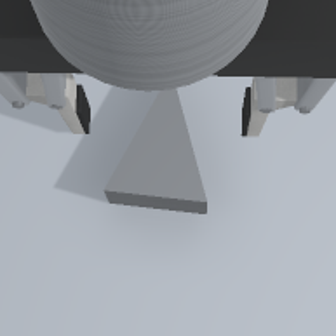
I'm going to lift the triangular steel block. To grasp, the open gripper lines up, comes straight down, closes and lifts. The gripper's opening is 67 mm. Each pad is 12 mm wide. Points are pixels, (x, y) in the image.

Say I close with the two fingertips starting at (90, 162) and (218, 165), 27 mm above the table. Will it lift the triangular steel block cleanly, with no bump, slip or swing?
Yes.
